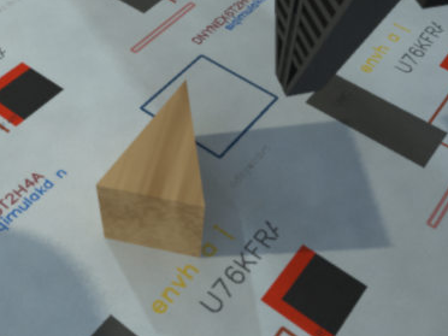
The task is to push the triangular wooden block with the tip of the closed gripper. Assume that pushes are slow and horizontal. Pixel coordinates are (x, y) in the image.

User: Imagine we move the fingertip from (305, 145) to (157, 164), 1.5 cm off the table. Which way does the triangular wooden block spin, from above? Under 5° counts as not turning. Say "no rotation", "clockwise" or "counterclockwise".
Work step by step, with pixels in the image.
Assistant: In the image, it goes mostly left.
The center of mass is at (163, 181).
The push's line passes above the center of mass.
Pushing left, above the center of mass, turns it counterclockwise.
Answer: counterclockwise
